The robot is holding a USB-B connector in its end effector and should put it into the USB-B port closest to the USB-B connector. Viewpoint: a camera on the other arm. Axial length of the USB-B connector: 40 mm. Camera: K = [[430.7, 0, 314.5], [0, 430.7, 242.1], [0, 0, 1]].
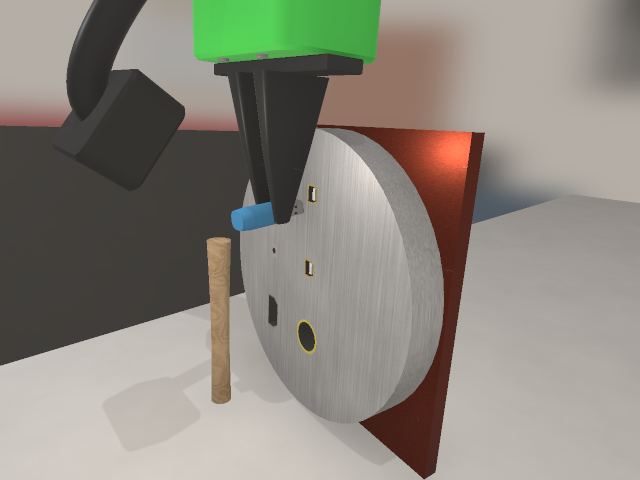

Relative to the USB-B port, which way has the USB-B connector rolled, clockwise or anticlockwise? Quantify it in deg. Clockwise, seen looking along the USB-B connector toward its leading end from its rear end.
Hard to tell from this view: somewhere between 21° clockwise and 7° anticlockwise. I'd look again from closer, or from another side.
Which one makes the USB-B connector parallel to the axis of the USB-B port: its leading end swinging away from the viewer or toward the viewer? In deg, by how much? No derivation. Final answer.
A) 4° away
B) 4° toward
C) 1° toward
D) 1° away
B
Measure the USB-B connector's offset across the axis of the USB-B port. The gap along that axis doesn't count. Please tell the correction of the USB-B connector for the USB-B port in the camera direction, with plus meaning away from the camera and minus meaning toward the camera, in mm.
-12.2 mm
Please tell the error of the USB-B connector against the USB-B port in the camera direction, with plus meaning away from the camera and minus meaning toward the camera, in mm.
+12.2 mm
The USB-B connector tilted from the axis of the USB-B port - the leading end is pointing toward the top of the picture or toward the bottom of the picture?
up
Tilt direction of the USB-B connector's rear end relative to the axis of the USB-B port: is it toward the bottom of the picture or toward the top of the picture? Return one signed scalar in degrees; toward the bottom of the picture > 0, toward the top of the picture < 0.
6
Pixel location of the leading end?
(299, 206)
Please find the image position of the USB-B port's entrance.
(312, 194)
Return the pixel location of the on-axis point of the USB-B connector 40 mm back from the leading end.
(237, 221)
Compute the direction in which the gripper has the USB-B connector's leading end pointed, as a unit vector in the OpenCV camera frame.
[0.76, -0.23, 0.61]
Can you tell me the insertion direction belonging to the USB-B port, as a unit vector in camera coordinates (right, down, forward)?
[0.82, -0.12, 0.56]
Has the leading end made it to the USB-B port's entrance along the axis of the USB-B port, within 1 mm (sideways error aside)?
yes
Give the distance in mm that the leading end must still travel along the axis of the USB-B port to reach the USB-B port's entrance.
0.7 mm
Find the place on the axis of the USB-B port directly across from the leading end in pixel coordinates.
(311, 194)
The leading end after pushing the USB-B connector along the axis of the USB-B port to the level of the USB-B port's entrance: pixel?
(300, 206)
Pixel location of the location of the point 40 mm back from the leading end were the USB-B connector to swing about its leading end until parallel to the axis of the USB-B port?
(233, 212)
